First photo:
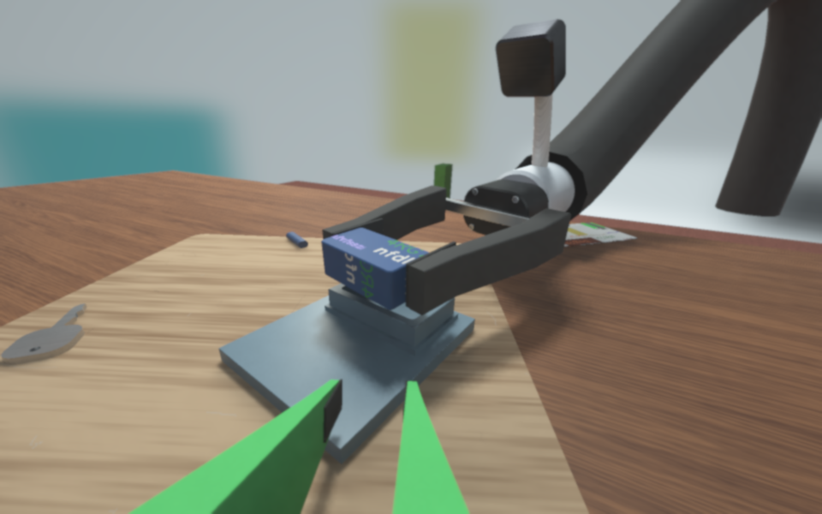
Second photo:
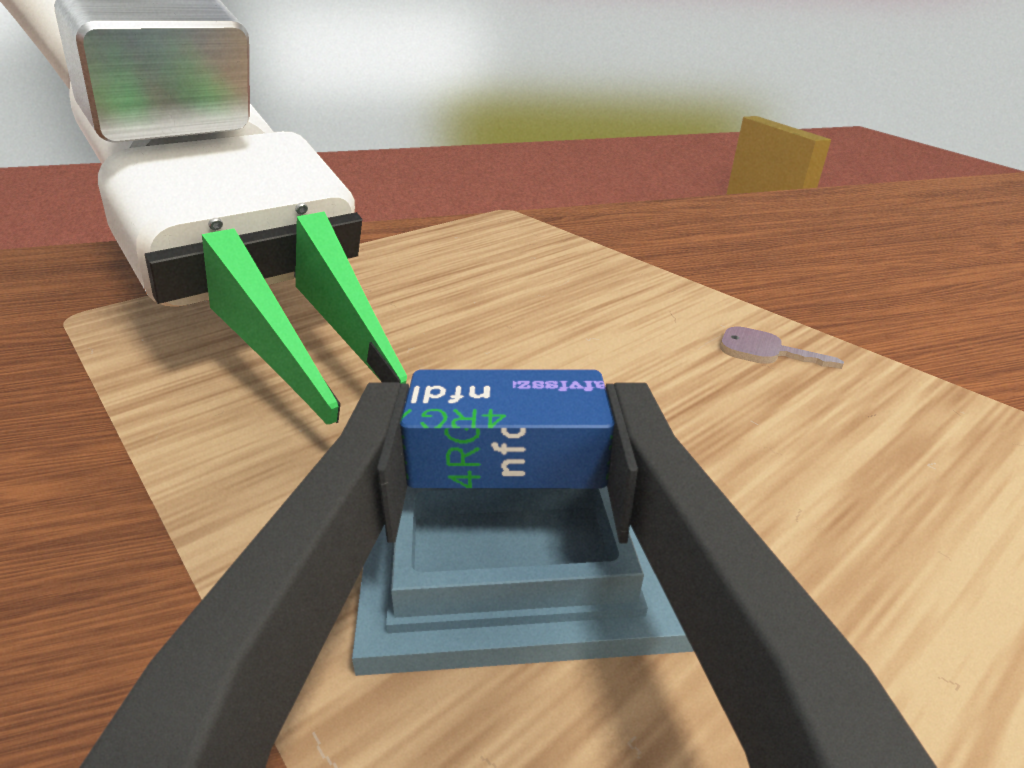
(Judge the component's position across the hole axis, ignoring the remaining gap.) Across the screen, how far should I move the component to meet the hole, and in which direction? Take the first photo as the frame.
9 mm to the right
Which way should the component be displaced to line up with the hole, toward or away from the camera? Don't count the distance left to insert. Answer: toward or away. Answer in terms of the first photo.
away
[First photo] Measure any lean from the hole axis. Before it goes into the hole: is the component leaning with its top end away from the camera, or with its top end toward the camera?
toward
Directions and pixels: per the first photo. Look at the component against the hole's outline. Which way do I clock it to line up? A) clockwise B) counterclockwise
B
